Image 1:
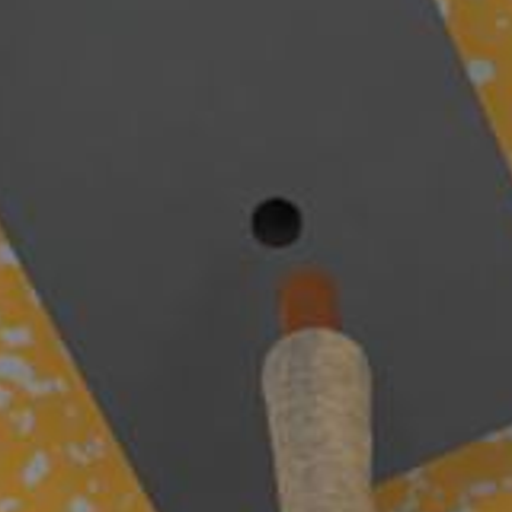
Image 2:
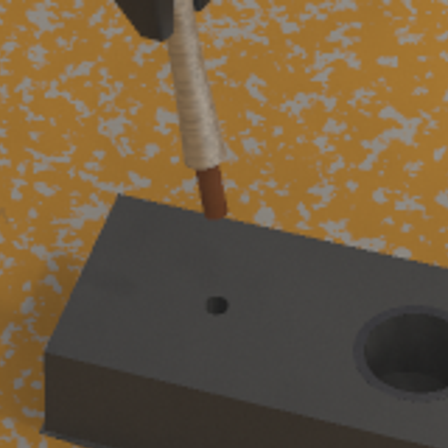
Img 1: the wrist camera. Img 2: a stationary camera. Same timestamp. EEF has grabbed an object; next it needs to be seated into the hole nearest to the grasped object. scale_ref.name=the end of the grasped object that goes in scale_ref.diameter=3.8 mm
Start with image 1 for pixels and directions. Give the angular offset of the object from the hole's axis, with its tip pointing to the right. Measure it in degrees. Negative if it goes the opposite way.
-1
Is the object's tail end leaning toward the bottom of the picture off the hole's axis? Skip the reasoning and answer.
yes
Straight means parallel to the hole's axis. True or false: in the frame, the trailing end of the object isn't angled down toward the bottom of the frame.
False
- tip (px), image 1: x=308, y=291
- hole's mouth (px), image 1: x=276, y=223
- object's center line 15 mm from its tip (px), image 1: x=319, y=412
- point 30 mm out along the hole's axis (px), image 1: x=283, y=325
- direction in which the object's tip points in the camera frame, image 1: [-0.07, -0.54, 0.84]
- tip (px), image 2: x=216, y=213
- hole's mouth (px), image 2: x=216, y=305
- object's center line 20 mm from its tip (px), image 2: x=195, y=104
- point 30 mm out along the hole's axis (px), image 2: x=225, y=169
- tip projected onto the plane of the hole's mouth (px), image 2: x=210, y=311
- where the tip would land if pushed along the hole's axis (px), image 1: x=299, y=220
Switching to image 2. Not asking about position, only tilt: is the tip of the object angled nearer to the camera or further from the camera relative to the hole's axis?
nearer
